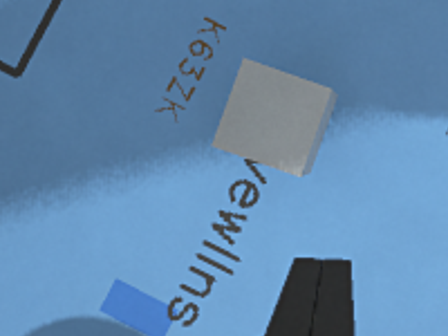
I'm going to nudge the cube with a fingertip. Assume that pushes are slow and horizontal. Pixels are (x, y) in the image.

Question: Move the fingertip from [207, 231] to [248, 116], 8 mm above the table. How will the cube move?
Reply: It slides, and turns clockwise by about 35° (seen from above).
